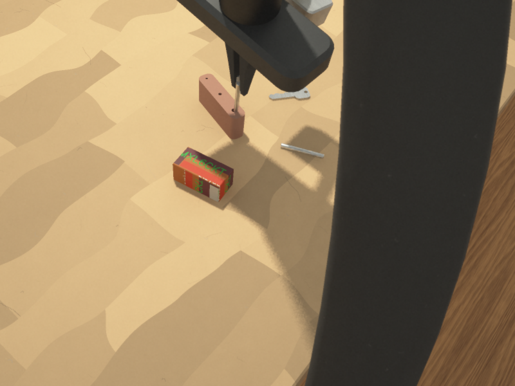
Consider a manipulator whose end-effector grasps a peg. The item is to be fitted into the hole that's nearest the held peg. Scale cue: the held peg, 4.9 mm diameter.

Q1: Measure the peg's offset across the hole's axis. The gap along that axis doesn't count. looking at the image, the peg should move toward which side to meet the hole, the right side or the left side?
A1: the left side
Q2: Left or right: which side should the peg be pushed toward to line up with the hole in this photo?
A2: left
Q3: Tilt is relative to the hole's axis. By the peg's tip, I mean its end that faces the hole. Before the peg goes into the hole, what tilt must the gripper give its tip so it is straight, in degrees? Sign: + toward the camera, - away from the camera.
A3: +12.5°
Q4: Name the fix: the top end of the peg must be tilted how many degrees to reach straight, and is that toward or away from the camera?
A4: 12.5 degrees away from the camera
